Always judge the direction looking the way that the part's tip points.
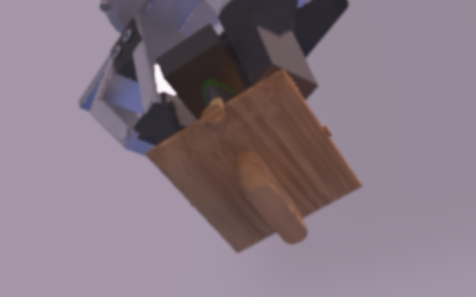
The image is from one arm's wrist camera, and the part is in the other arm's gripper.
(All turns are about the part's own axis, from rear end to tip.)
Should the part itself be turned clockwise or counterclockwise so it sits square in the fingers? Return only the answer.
clockwise
